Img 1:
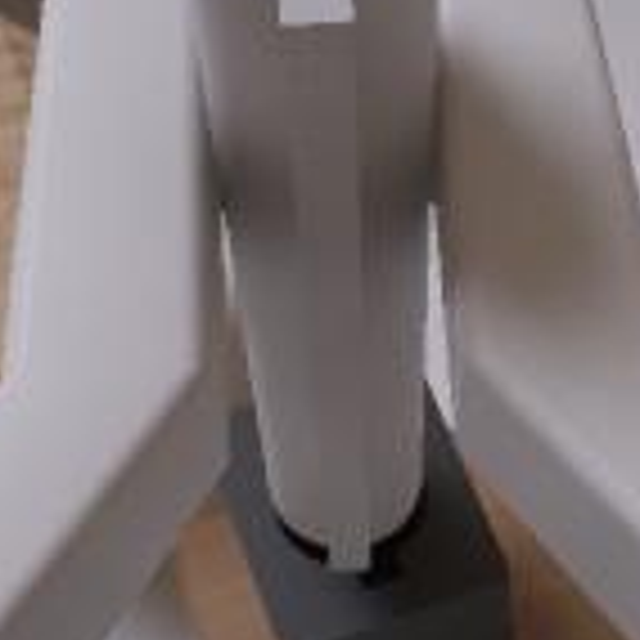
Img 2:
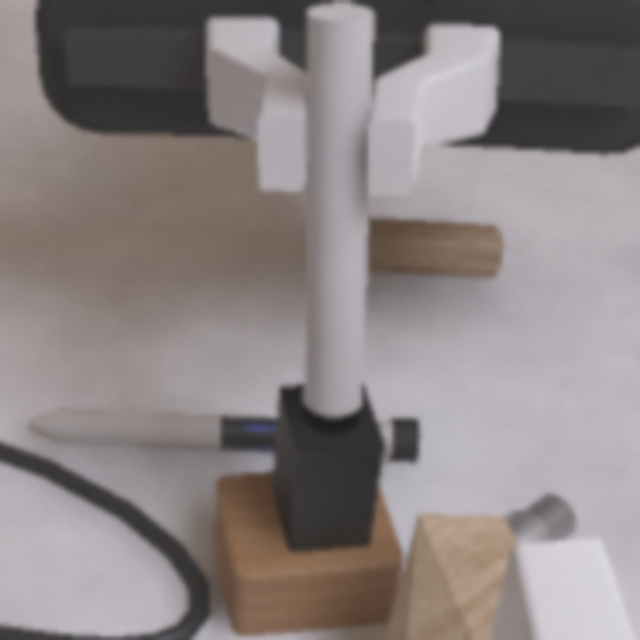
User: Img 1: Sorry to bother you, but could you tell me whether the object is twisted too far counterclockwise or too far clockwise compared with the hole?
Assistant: Clockwise
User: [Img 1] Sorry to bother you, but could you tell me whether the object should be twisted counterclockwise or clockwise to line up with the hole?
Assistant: Counterclockwise
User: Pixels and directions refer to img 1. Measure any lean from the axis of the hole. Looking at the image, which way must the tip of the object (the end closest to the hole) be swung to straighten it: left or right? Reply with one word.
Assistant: right
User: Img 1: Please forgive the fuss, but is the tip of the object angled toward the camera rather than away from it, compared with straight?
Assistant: No
